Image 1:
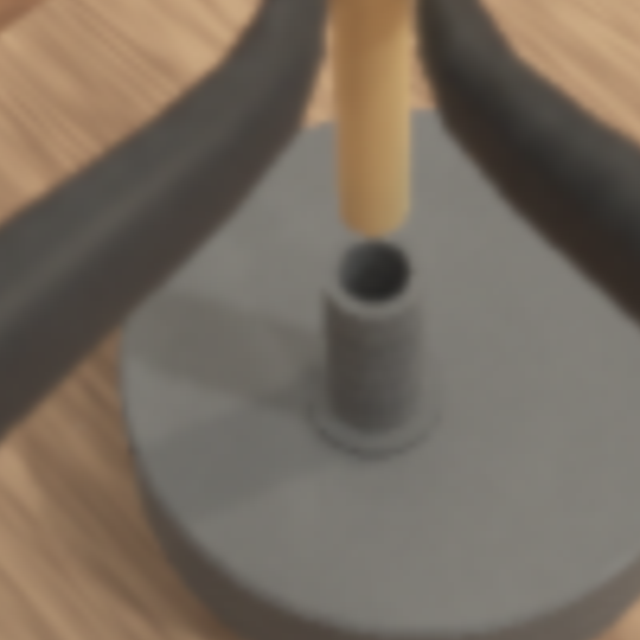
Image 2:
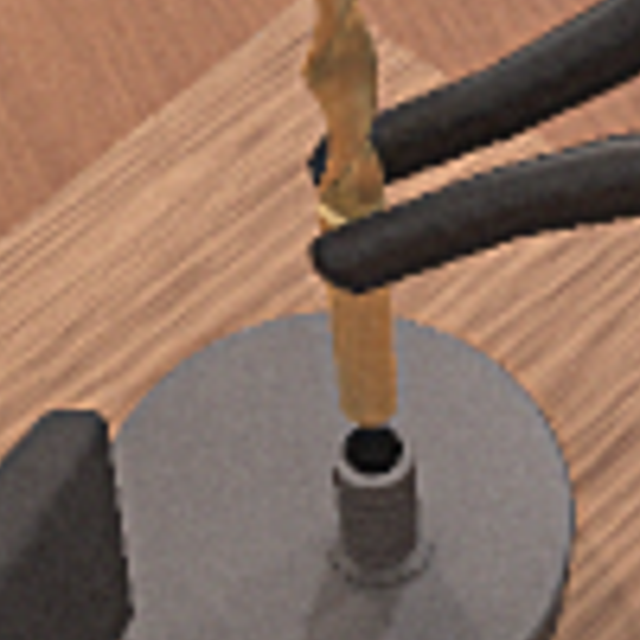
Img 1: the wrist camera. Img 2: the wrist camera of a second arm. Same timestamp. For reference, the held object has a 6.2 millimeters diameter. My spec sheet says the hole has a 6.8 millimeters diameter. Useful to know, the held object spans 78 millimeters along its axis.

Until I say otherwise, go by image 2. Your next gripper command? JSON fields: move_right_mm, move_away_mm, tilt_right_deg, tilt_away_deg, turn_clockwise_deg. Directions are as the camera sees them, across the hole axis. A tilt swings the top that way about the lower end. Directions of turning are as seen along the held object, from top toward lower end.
{"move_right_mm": 0.0, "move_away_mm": 0.0, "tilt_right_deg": 0, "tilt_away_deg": 0, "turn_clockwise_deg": 0}
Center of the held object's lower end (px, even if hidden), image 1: (373, 210)
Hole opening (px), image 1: (374, 271)
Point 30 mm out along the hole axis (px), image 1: (371, 62)
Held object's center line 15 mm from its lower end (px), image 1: (371, 104)
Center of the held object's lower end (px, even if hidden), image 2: (368, 404)
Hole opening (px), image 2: (372, 449)
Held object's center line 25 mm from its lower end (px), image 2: (356, 263)
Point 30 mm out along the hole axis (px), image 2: (359, 292)
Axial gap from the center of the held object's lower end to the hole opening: 9.6 mm
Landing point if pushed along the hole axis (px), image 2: (372, 449)
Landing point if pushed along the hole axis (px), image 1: (374, 271)
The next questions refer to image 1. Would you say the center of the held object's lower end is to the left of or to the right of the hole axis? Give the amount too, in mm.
0.0 mm
